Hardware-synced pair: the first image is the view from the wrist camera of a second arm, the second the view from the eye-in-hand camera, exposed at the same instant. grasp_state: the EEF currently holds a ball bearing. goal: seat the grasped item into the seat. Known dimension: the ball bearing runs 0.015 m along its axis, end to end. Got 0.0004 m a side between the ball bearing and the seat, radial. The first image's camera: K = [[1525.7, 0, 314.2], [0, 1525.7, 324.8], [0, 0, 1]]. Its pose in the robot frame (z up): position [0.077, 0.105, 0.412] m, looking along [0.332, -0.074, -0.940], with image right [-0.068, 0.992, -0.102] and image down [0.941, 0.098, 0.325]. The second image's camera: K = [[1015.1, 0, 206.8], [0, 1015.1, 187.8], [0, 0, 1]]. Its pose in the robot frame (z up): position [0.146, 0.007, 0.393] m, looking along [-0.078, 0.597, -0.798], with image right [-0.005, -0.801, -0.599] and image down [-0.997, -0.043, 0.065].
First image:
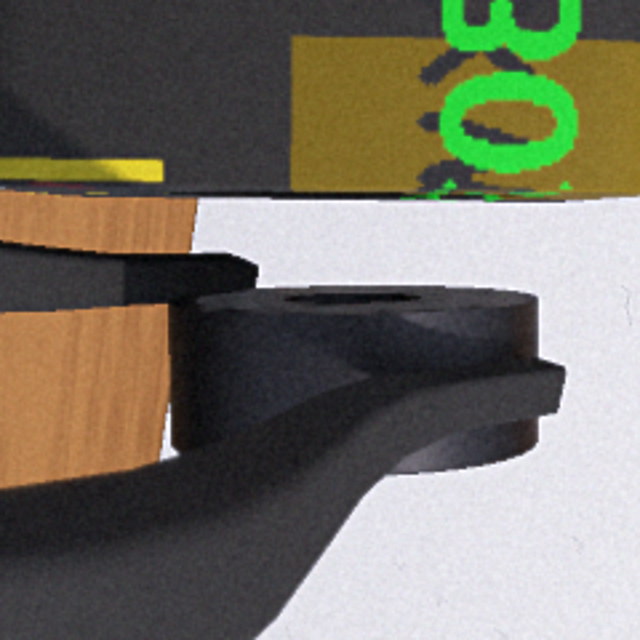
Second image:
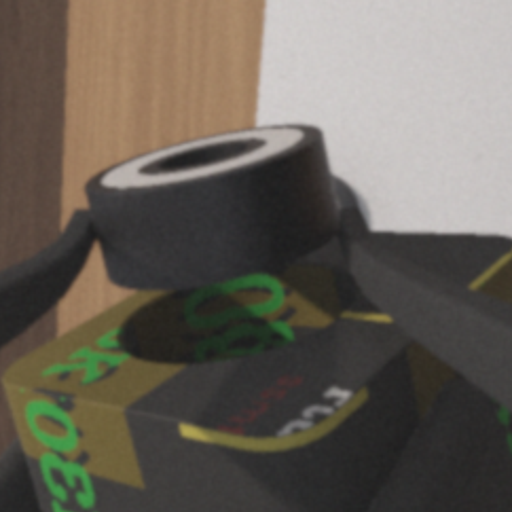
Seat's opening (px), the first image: (356, 195)
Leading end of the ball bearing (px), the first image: (352, 298)
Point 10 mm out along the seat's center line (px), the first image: (354, 296)
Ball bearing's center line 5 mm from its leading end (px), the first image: (352, 347)
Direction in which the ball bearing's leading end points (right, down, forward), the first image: [-0.01, -1.00, -0.10]
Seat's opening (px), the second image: (236, 308)
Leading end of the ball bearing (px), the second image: (224, 246)
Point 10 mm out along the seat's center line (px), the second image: (222, 248)
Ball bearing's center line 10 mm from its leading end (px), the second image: (209, 184)
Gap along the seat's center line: 10.2 mm
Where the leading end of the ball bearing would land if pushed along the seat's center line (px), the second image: (238, 307)
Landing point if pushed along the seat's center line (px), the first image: (353, 195)
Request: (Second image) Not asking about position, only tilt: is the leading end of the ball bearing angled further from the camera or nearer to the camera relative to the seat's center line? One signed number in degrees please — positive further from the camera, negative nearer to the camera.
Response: -2
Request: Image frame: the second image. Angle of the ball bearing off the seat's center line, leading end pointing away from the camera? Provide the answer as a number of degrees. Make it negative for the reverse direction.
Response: -2
